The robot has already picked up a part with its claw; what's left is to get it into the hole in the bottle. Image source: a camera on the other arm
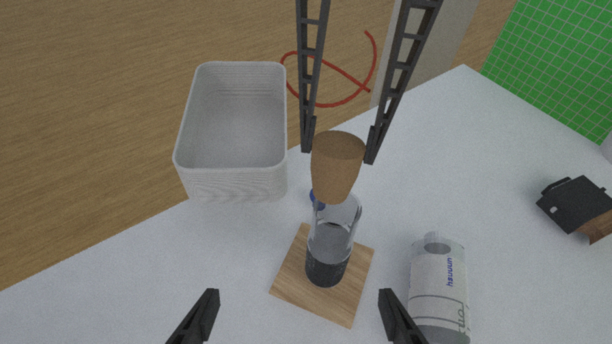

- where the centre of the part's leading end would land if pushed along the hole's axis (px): [327, 207]
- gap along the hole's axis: 18.0 mm

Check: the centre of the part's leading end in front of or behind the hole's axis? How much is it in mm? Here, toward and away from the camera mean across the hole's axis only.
2.4 mm in front

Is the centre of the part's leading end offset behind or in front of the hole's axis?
in front
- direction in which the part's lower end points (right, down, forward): [-0.10, 0.79, 0.61]
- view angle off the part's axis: 50°
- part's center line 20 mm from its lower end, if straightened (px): [333, 173]
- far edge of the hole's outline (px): [340, 189]

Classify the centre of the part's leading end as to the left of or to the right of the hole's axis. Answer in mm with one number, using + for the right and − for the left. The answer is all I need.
-6.5

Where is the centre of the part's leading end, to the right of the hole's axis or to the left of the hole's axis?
left
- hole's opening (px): [337, 206]
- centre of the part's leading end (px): [330, 192]

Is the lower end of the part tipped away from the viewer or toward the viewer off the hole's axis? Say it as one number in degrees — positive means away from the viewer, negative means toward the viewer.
-15

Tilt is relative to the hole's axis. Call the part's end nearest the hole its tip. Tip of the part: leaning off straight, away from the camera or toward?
Toward
